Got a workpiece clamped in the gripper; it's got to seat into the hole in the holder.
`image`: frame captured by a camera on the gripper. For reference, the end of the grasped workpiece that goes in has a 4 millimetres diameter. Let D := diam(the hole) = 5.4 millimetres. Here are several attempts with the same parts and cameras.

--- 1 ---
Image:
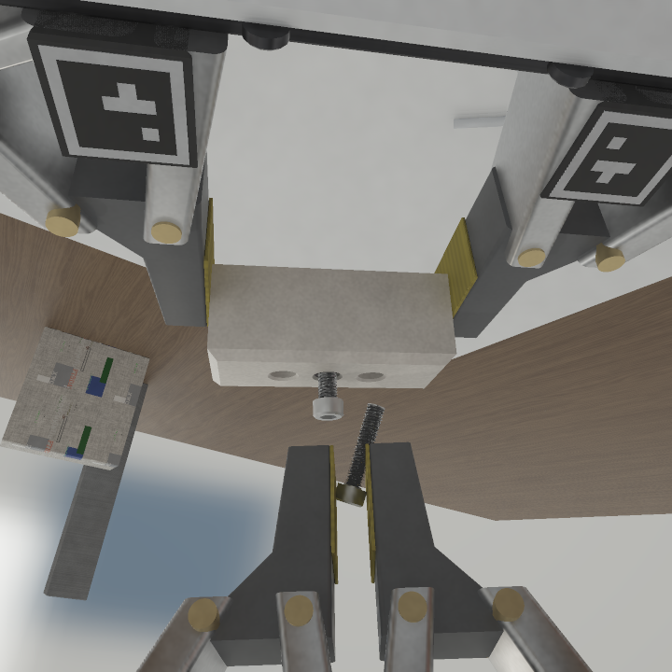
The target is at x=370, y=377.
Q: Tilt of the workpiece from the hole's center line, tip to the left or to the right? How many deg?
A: 20° right
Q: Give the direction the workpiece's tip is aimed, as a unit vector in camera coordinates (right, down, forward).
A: [0.30, -0.93, 0.24]

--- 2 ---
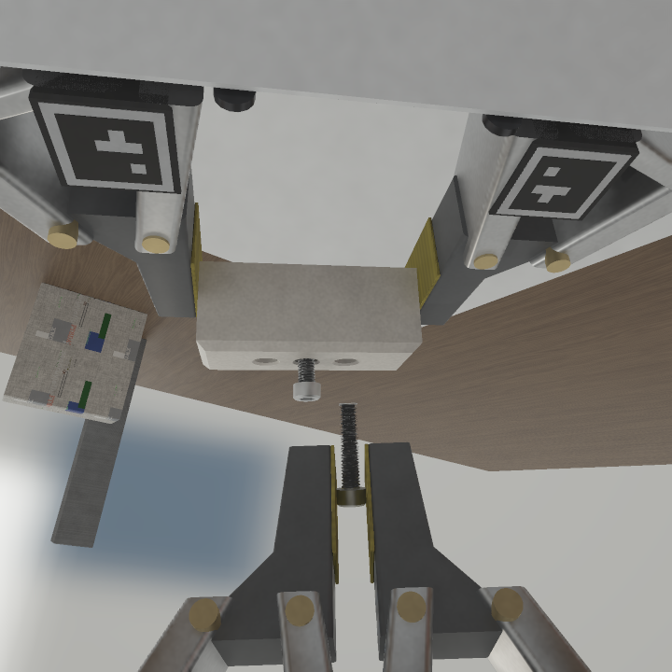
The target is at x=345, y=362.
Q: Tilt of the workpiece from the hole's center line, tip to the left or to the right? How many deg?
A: 0°
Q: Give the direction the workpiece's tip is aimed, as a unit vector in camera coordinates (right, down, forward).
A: [-0.03, -0.99, 0.13]

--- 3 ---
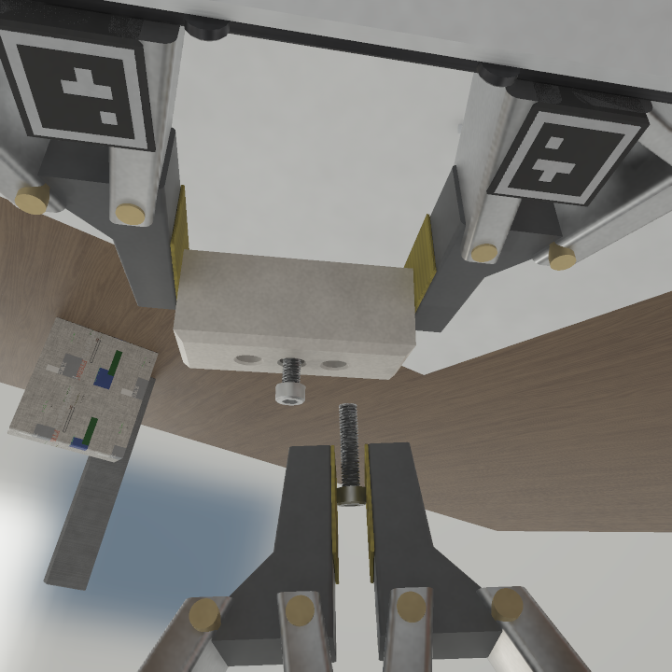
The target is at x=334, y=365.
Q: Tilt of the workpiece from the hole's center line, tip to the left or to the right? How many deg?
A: 3° left
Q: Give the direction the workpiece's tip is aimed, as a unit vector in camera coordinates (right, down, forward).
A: [-0.03, -0.92, 0.38]

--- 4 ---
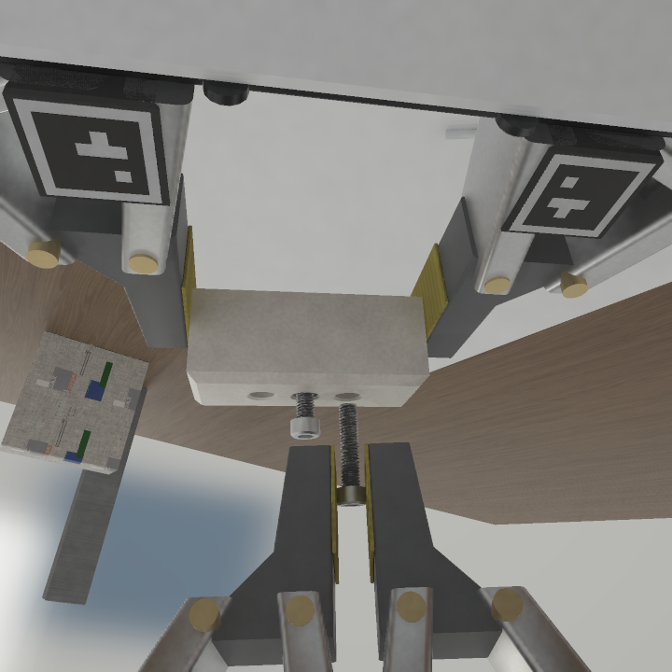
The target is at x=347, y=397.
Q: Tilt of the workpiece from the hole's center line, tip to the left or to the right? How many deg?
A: 0°
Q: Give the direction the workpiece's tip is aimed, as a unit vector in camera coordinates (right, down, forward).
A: [-0.03, -0.92, 0.38]

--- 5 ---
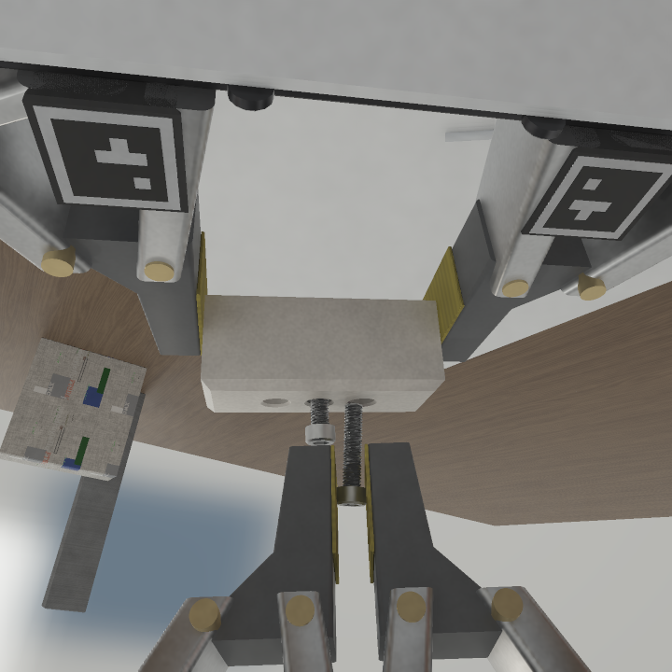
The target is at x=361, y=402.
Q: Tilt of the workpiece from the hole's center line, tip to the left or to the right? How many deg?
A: 5° right
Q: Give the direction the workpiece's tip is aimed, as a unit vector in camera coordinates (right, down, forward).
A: [0.03, -0.92, 0.38]

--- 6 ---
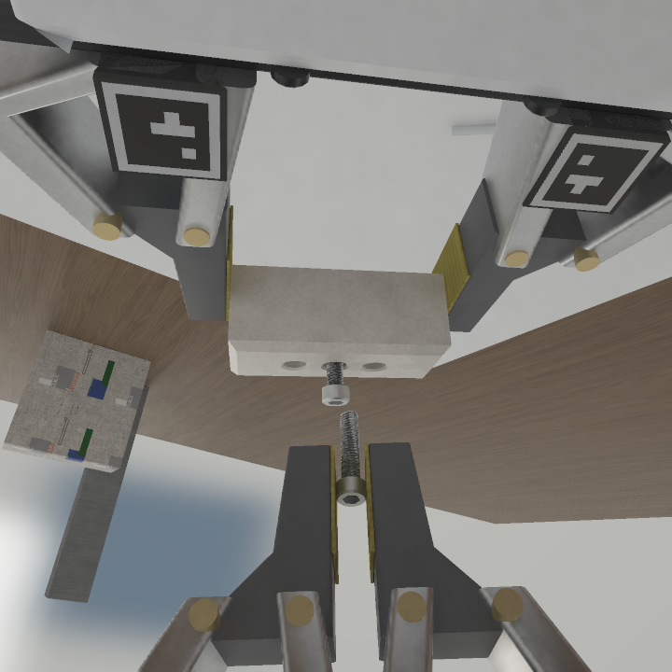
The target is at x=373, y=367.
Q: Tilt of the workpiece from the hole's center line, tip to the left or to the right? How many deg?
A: 0°
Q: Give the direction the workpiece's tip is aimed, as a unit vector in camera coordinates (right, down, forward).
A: [-0.01, -0.70, 0.71]

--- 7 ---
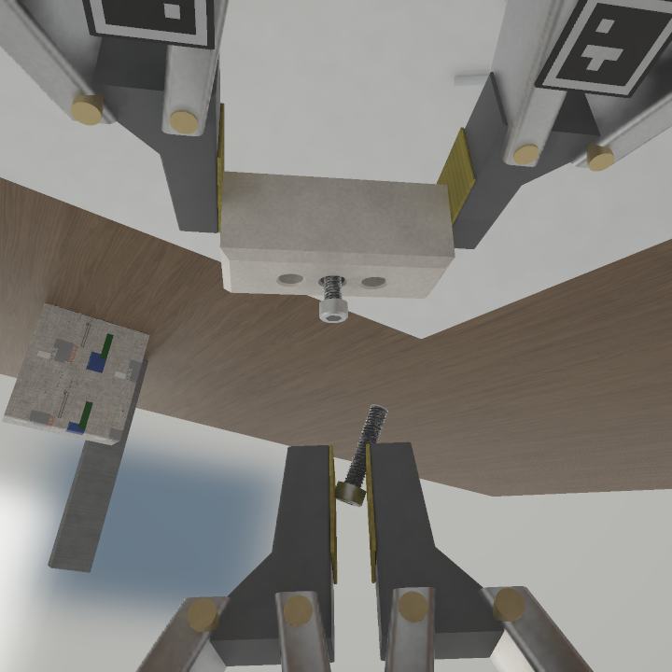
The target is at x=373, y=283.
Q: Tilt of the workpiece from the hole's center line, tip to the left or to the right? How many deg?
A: 22° right
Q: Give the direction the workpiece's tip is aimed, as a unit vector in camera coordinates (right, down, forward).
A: [0.34, -0.88, 0.32]

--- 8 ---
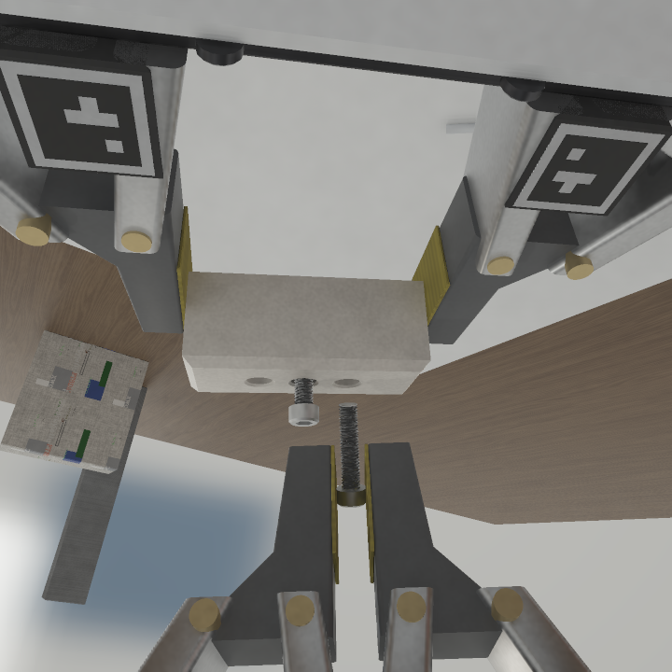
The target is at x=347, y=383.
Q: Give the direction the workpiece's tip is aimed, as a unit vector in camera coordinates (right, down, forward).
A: [-0.04, -1.00, -0.04]
